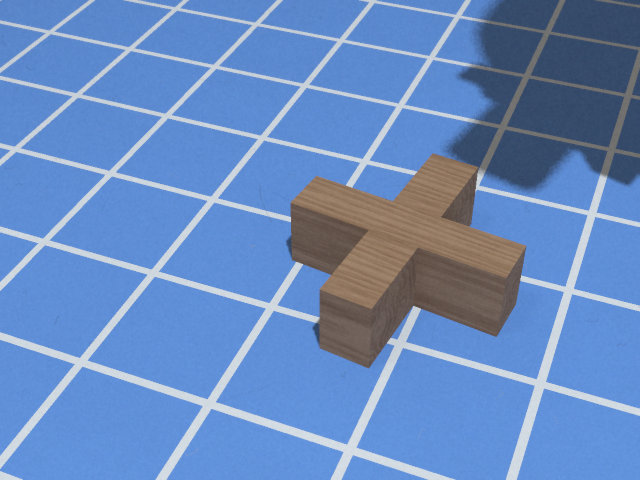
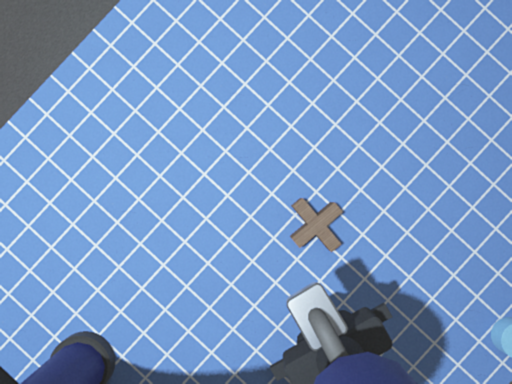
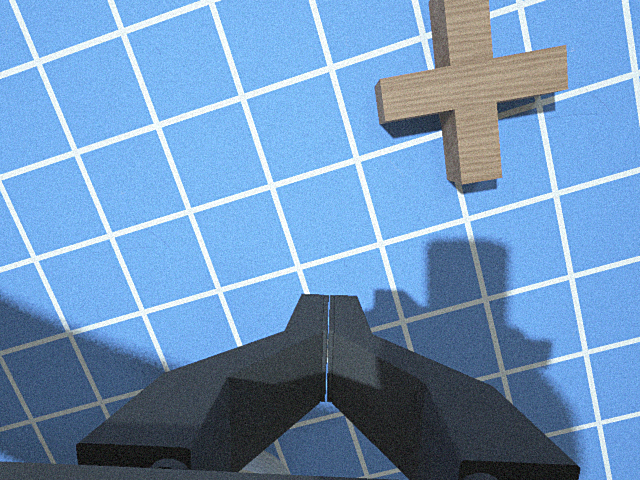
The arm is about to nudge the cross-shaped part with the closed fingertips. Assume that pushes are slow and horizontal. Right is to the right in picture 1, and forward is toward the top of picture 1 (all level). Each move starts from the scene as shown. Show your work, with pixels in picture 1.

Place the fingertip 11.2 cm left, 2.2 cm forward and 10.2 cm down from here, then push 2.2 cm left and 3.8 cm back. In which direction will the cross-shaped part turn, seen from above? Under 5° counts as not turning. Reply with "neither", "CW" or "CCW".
Center of mass: (403, 253)
Path: (353, 184) to (293, 250)
Looking along the push, its line passes 3.4 cm right of the center of mass.
Pushing on the right turns it counterclockwise.
Answer: CCW

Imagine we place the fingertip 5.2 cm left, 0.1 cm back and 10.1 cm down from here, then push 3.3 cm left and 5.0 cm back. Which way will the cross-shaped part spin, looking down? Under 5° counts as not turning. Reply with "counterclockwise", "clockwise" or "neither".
Center of mass: (403, 253)
Path: (519, 218) to (443, 314)
Looking along the push, its line passes 2.7 cm left of the center of mass.
Pushing on the left turns it clockwise.
Answer: clockwise

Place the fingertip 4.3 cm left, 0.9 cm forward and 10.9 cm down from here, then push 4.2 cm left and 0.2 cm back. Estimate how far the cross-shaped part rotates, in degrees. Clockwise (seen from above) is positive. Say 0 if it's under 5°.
Center of mass: (403, 253)
Path: (536, 218) to (424, 221)
Looking along the push, its line passes 2.5 cm right of the center of mass.
Pushing on the right turns it counterclockwise.
Answer: -28

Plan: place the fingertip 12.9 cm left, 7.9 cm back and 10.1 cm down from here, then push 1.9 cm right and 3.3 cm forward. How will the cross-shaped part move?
Center of mass: (403, 253)
Path: (305, 381) to (364, 305)
Looking along the push, its line passes 0.1 cm right of the center of mass.
That leaves almost no lever to turn it.
Answer: It slides along with almost no turn.

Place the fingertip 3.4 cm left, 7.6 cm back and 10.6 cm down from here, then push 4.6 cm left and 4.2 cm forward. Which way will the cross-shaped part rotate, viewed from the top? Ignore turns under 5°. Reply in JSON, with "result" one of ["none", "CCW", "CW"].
Center of mass: (403, 253)
Path: (614, 385) to (450, 291)
Looking along the push, its line passes 0.2 cm left of the center of mass.
That leaves almost no lever to turn it.
Answer: {"result": "none"}
